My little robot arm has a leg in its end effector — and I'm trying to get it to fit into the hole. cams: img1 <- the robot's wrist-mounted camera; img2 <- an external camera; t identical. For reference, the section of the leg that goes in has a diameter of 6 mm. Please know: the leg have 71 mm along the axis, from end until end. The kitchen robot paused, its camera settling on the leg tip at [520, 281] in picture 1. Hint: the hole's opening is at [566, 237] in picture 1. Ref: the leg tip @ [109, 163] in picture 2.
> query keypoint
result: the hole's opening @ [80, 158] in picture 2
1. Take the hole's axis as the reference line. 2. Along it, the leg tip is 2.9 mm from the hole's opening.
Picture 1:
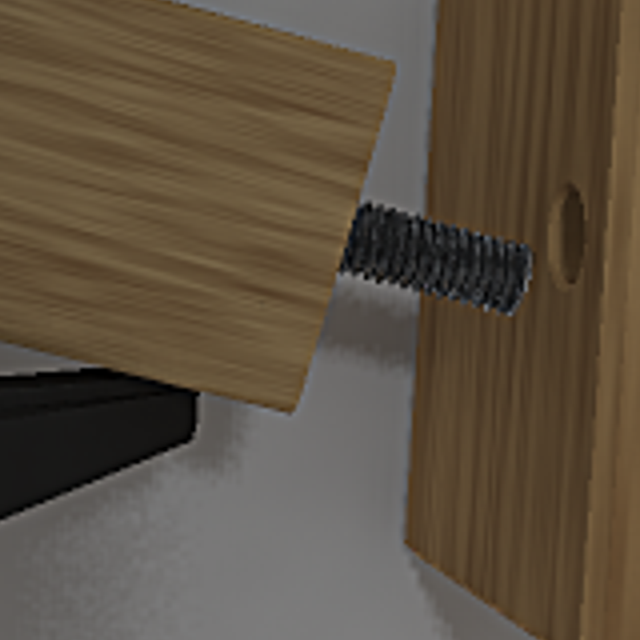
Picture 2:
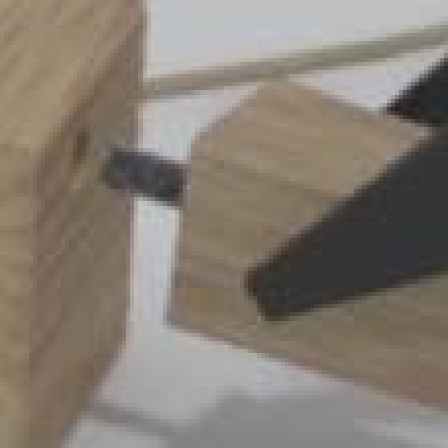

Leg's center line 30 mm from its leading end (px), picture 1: [125, 177]
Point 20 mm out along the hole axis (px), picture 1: [306, 227]
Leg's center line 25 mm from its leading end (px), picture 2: [288, 221]
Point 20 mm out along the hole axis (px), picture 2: [236, 181]
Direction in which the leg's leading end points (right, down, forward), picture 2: [-0.85, -0.31, 0.42]
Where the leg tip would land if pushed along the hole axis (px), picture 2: [87, 159]
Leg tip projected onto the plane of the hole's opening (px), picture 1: [556, 282]

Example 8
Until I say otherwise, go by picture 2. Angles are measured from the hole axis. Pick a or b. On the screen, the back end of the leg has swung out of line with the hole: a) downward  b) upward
a

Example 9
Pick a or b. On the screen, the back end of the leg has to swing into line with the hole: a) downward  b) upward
b

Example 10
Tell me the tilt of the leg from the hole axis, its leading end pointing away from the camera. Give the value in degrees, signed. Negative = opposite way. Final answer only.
10

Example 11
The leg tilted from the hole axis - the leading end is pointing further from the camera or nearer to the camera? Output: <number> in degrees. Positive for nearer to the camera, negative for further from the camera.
-10

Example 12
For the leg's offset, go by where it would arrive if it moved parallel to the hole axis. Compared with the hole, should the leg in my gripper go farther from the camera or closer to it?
It should go closer to the camera.

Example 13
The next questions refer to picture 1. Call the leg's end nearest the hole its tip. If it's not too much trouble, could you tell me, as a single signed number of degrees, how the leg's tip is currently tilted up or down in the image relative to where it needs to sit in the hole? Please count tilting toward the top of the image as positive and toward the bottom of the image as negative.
-13°

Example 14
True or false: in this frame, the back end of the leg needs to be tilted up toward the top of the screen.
False
